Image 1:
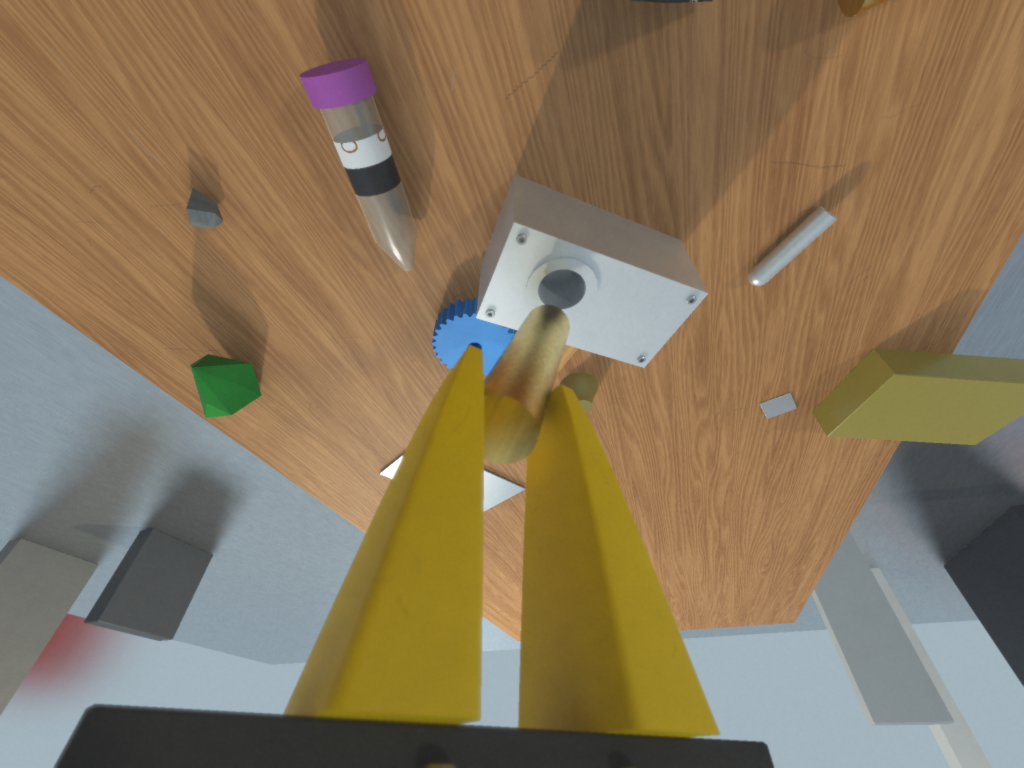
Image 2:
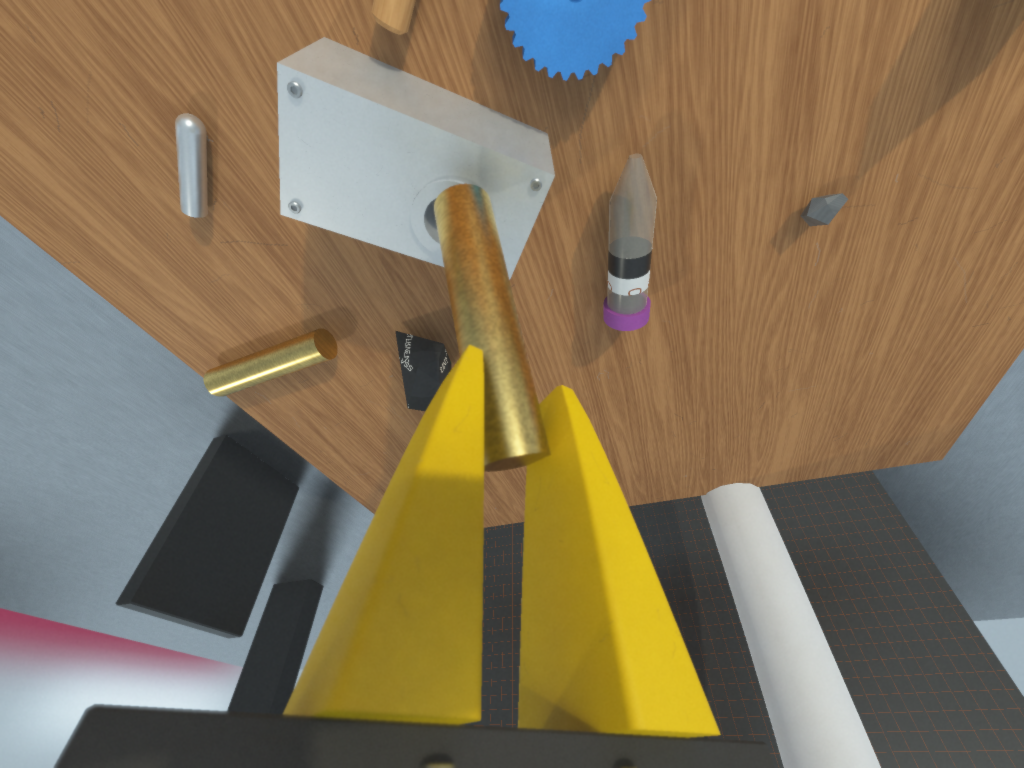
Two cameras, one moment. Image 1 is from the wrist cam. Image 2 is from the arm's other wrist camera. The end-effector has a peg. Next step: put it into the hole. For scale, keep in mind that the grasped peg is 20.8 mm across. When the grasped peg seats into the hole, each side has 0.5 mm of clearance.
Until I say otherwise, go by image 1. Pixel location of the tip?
(547, 326)

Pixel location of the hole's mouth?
(561, 290)

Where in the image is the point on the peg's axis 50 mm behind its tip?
(528, 367)

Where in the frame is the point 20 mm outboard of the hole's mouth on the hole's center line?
(565, 317)

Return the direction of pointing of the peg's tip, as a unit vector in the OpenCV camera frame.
[0.21, -0.41, 0.89]

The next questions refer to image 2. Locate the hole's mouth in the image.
(451, 222)

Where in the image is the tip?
(462, 206)

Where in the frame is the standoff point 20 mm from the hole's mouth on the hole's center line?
(445, 247)

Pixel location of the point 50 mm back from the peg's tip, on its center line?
(487, 327)

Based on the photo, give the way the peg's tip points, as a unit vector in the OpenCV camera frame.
[-0.20, -0.92, 0.34]

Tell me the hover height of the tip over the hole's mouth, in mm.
11.9 mm

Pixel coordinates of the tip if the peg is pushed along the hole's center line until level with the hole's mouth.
(465, 192)

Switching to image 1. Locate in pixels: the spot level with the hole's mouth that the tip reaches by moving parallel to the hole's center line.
(546, 310)

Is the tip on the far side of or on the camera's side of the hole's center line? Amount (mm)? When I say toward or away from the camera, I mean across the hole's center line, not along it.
far side, 10.6 mm

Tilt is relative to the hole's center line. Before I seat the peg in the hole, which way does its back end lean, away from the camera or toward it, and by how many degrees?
Toward the camera, by 24 degrees.

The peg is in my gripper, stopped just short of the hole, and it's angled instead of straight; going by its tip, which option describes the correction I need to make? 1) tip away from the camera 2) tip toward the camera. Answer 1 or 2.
2

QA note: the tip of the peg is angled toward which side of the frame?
Right

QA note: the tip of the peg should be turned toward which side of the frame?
Left
